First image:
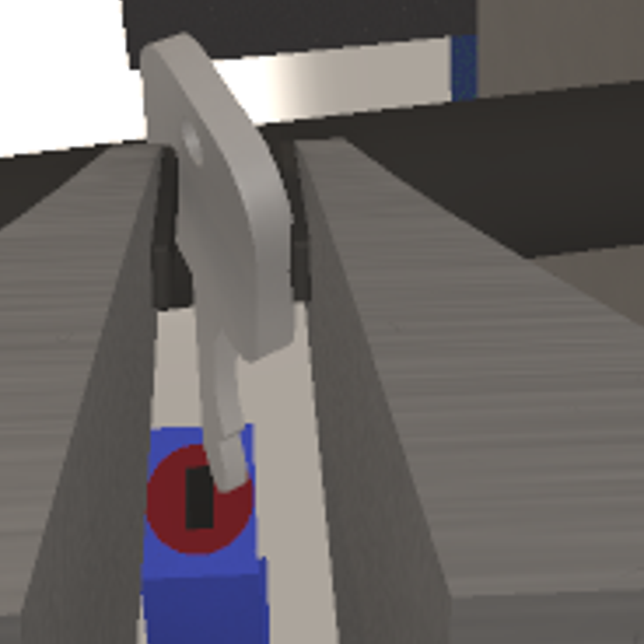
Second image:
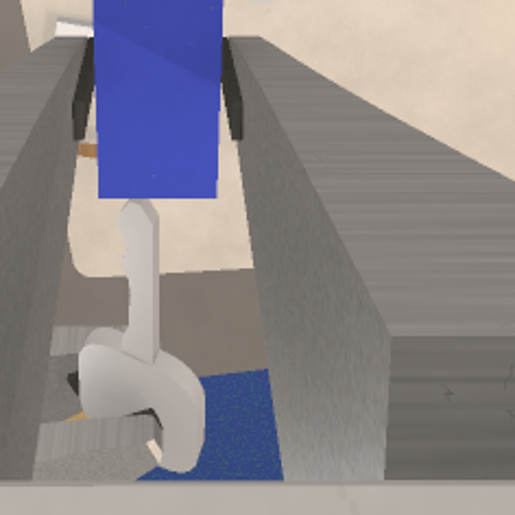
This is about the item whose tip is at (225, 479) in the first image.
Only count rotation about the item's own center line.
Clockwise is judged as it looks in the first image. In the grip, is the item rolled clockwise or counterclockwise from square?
Counterclockwise
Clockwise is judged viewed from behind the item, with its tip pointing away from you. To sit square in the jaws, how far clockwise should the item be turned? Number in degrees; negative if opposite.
25
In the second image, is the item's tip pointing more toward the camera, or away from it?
Toward
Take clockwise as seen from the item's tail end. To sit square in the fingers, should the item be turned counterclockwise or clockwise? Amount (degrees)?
25° clockwise
